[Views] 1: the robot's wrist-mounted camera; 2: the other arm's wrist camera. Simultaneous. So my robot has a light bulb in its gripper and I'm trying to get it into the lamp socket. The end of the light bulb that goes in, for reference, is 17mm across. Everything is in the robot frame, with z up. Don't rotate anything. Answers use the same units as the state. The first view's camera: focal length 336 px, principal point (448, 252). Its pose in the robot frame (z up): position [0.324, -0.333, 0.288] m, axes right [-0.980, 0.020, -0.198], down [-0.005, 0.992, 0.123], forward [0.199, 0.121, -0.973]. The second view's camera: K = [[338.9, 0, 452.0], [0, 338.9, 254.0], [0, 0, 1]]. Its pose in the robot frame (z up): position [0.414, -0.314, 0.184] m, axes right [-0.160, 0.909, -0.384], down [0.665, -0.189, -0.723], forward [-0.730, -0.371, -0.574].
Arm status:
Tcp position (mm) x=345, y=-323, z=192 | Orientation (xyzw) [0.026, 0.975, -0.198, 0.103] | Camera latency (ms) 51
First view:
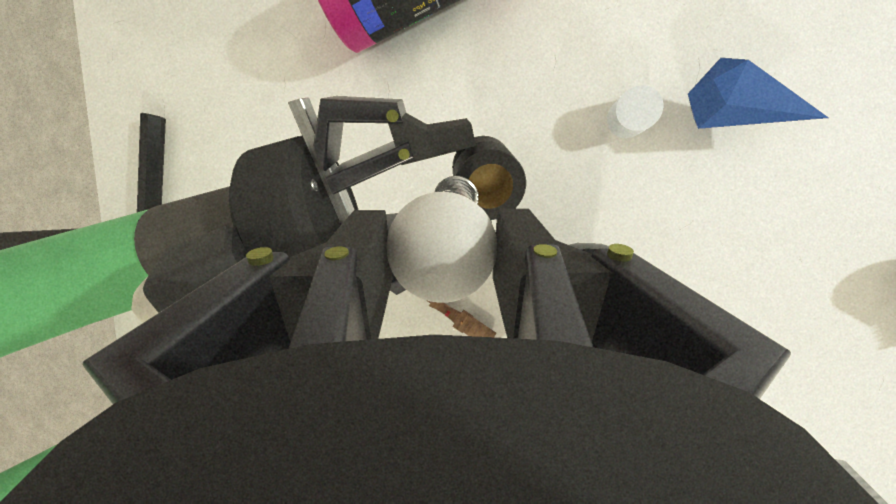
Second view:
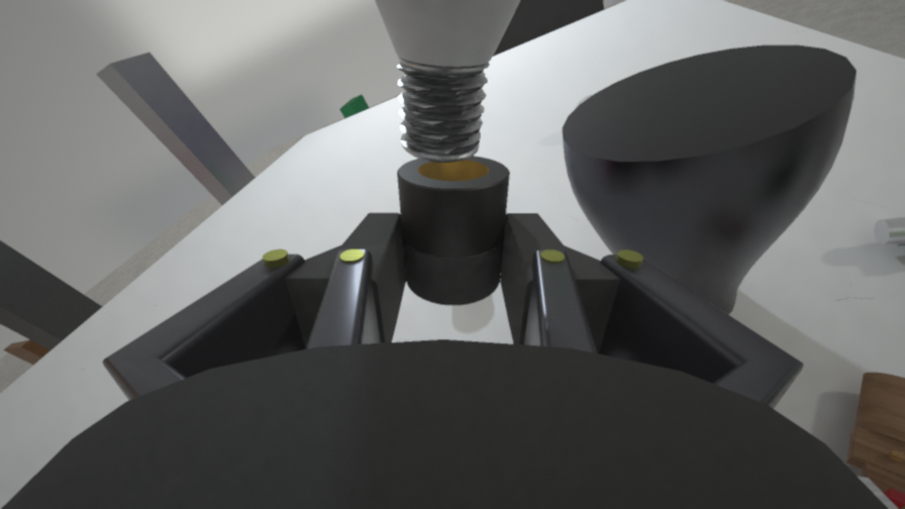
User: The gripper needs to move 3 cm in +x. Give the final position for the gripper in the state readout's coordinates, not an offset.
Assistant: x=375, y=-323, z=192
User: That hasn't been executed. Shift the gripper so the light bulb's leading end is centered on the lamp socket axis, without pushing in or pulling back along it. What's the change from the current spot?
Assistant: x=-14, y=0, z=-3
